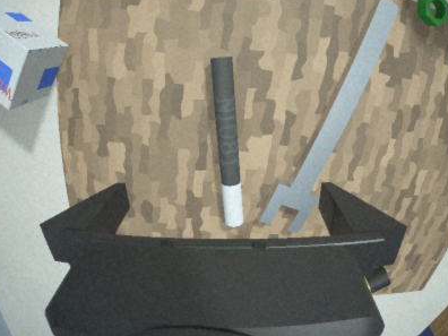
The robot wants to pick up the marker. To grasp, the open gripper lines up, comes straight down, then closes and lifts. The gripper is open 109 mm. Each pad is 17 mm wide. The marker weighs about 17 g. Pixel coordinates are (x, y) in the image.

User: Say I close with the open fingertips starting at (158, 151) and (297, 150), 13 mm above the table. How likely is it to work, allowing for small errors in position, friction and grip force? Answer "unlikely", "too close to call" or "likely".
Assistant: too close to call
